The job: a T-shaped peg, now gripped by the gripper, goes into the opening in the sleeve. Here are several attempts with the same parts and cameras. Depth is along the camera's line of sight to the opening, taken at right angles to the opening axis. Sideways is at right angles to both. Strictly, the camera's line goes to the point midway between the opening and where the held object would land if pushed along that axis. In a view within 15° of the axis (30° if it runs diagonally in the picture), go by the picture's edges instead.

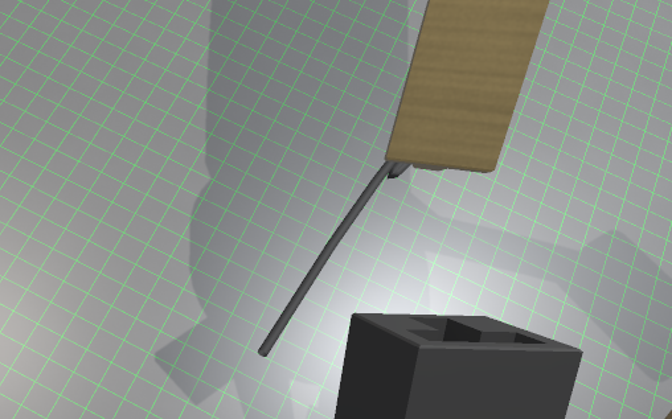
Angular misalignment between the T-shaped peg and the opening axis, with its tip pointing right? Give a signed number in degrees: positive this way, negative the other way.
-6

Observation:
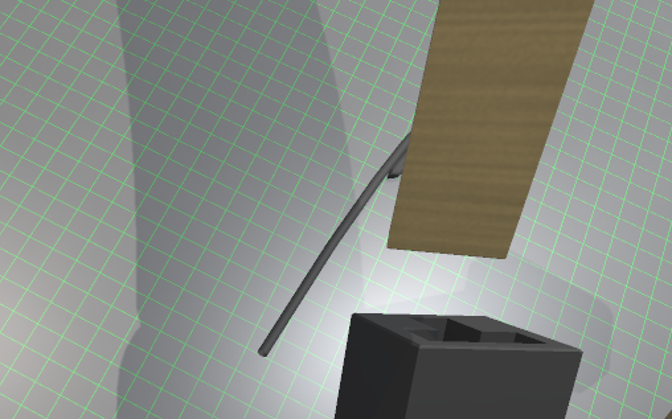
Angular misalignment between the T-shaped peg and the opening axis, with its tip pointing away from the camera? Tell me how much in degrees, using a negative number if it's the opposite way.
23
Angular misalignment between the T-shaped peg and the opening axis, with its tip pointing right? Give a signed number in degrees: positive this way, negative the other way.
-4

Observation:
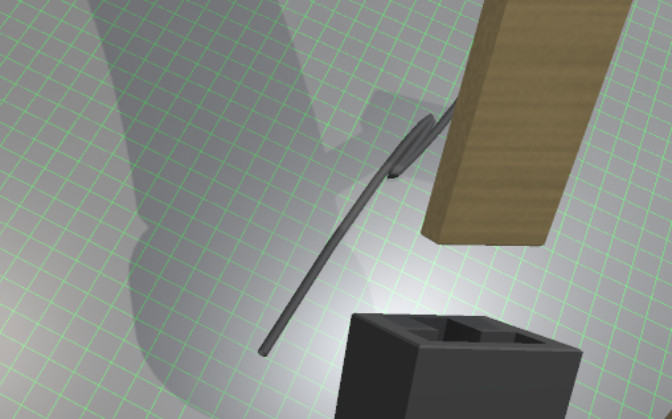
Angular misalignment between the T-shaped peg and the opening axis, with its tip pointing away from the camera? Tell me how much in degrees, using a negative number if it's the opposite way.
9
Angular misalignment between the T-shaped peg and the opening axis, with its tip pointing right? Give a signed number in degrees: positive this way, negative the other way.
-5

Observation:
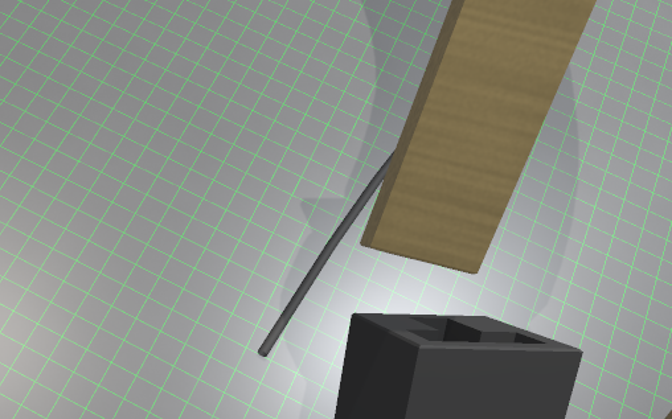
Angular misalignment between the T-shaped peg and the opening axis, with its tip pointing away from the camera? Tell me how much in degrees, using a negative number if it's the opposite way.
-7
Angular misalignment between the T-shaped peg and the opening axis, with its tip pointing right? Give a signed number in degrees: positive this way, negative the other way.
-11

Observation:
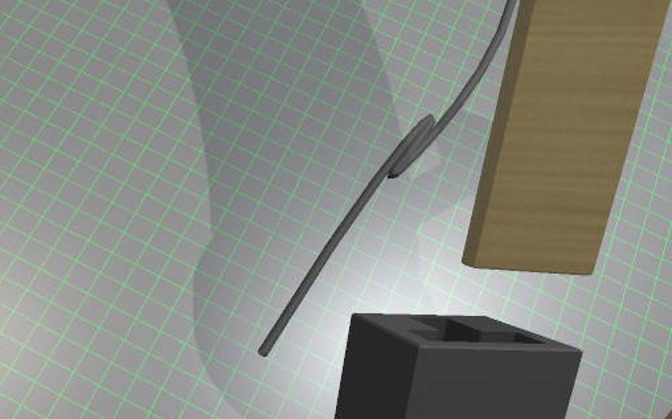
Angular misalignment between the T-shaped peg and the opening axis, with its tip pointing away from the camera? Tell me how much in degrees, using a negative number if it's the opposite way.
-1
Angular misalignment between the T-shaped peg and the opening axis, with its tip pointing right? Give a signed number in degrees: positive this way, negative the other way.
-1

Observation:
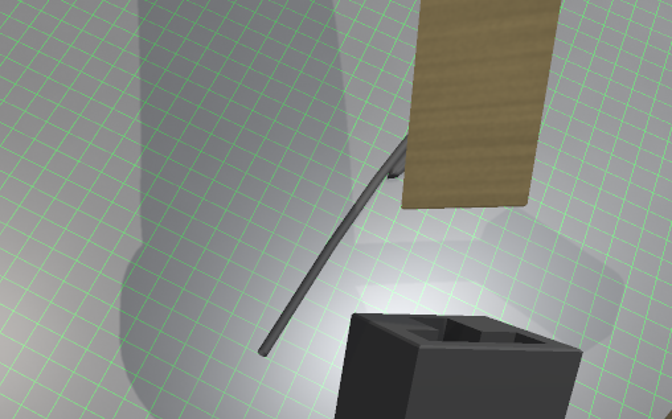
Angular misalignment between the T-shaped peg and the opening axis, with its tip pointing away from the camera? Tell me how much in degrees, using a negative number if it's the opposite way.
10
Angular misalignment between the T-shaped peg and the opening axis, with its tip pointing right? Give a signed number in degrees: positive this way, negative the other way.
4

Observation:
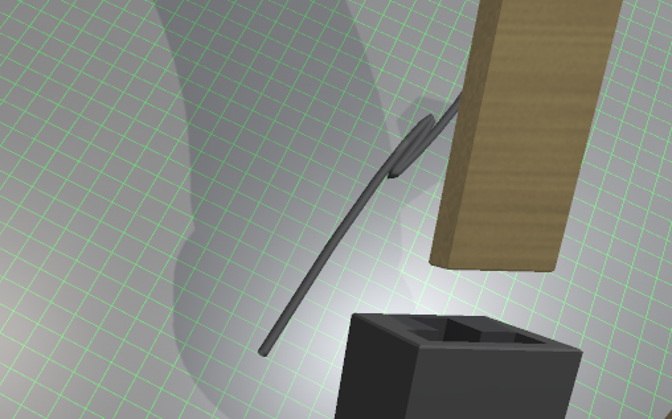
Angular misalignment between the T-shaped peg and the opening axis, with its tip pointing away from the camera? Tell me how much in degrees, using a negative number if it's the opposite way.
0
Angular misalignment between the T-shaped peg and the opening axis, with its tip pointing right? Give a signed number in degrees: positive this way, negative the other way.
0

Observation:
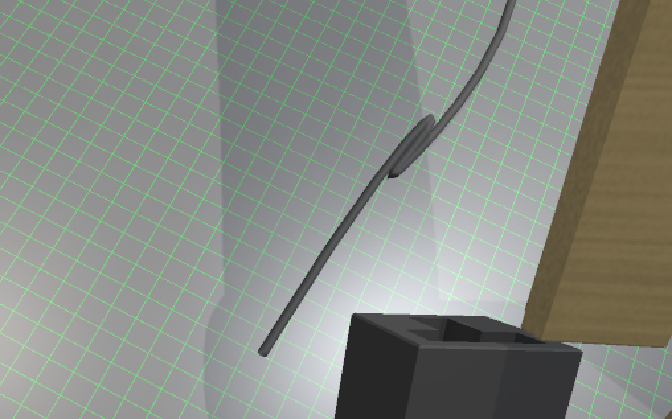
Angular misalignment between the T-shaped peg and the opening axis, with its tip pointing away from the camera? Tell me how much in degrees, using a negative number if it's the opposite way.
4
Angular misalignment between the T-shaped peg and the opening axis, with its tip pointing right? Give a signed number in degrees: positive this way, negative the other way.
-3
